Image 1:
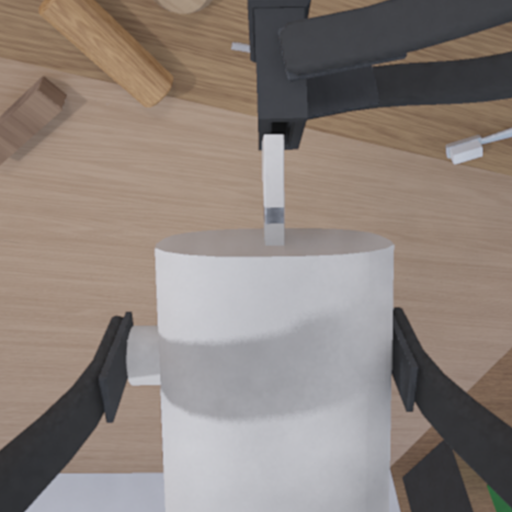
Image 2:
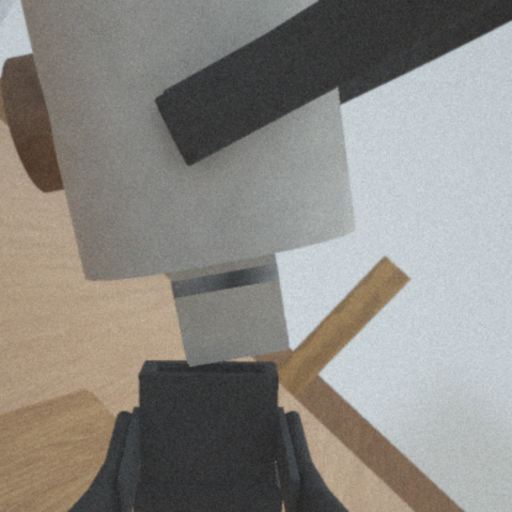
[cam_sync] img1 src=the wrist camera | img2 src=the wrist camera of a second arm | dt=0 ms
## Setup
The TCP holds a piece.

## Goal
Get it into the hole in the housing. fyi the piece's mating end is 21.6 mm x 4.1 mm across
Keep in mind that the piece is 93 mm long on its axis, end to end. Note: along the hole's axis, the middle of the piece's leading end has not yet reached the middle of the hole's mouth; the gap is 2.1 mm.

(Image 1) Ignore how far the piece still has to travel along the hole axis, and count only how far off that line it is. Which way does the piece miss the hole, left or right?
left

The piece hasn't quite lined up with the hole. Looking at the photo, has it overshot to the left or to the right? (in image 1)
It has overshot to the left.

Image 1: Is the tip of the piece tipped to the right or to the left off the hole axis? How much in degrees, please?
right, 1°

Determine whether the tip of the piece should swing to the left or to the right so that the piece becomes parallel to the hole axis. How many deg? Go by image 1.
left, 1°

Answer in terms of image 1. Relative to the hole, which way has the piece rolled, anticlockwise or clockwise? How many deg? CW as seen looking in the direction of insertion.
clockwise, 1°

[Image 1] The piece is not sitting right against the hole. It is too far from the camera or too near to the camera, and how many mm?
Too near to the camera, by 6.2 mm.

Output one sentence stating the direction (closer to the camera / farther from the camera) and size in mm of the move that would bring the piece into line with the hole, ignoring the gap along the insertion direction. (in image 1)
Move it 6.2 mm farther from the camera.

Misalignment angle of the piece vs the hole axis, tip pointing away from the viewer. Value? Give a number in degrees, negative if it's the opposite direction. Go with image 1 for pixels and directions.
-11

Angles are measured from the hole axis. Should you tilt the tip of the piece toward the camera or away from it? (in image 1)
away

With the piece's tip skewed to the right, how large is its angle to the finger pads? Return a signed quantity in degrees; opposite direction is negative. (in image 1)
1

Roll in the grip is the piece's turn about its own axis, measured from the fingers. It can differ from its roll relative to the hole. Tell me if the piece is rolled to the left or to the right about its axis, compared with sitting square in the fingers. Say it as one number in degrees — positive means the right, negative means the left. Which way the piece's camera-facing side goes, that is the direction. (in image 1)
0
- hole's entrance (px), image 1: [280, 136]
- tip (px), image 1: [272, 138]
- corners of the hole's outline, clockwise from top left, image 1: [271, 122], [292, 122], [287, 147], [270, 147]
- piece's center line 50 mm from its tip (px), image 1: [274, 355]
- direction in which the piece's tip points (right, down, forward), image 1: [-0.01, -0.99, -0.13]
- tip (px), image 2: [238, 355]
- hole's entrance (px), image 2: [209, 368]
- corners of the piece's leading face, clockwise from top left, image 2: [191, 361], [286, 345], [288, 350], [190, 366]
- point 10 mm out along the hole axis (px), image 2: [209, 321]
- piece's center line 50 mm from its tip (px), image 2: [194, 107]
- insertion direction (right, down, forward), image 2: [0.00, 0.97, 0.24]
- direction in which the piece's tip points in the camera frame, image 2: [0.18, 0.96, 0.22]
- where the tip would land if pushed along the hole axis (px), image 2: [238, 365]
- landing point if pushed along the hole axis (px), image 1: [271, 129]
